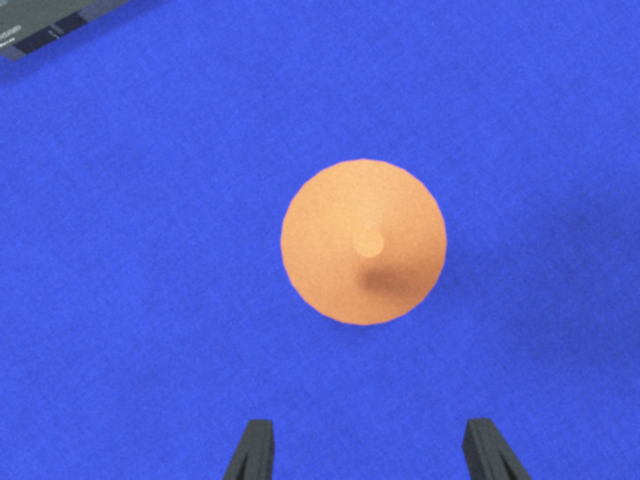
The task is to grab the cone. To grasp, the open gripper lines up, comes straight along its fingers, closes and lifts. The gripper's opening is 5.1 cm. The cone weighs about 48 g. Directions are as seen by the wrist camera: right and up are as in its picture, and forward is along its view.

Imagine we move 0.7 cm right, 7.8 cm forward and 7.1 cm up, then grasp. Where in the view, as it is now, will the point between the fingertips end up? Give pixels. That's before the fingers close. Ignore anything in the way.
(366, 196)

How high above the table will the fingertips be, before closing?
1.3 cm

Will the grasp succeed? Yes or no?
No
